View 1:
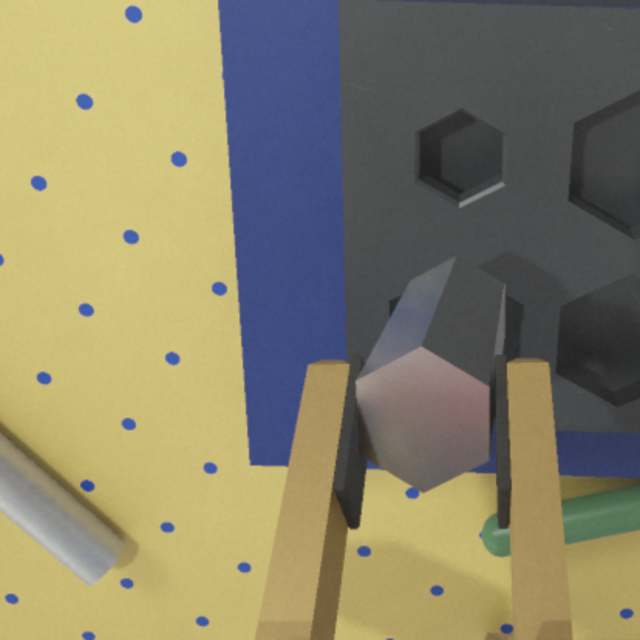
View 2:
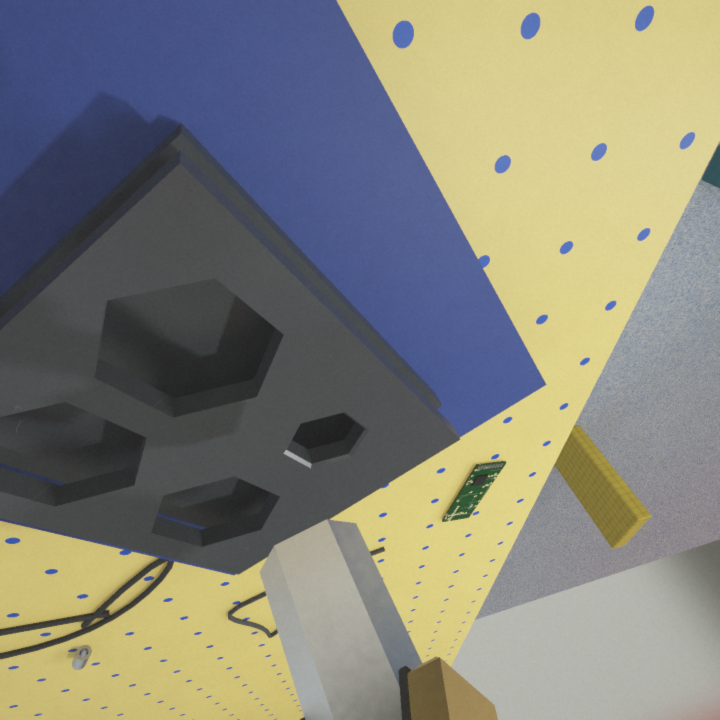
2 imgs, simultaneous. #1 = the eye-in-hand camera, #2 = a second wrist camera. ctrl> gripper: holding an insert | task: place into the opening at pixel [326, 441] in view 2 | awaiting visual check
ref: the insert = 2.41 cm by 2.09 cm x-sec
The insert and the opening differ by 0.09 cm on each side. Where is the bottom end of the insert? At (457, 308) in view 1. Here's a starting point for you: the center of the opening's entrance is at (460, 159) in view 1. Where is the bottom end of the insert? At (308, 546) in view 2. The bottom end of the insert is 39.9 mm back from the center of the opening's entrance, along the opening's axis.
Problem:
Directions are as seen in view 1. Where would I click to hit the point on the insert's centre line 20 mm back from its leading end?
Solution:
(444, 348)
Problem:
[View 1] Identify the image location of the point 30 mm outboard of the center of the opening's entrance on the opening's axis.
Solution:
(457, 204)
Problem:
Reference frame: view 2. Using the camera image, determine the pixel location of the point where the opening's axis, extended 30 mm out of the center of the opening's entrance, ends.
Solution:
(350, 527)
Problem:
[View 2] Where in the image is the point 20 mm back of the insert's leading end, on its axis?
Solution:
(344, 638)
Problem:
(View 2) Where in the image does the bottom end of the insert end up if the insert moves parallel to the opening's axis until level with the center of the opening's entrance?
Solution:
(283, 416)
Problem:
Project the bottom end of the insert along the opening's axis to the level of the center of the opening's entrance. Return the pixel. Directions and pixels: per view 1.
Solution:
(461, 229)
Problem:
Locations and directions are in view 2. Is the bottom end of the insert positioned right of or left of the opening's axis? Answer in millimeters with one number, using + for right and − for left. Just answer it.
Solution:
-11.1
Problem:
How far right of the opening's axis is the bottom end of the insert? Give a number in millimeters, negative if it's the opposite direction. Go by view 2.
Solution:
-11.1
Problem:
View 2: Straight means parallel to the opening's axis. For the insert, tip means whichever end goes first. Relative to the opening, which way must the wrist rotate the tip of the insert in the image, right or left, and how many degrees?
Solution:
Right, 9.7 degrees
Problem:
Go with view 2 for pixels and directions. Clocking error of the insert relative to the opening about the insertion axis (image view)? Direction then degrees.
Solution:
CCW 2.7 deg
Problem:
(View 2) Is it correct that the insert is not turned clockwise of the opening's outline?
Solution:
Yes
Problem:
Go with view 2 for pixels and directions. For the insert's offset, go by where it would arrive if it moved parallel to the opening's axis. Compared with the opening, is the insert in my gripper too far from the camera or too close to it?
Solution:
It's too close to the camera.
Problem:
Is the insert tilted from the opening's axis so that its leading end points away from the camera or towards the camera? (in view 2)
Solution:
Towards
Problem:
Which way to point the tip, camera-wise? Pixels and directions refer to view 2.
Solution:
Away from the camera.
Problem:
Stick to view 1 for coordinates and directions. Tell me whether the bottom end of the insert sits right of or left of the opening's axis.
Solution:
Right
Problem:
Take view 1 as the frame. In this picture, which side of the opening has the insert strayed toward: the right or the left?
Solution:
It has strayed toward the right.
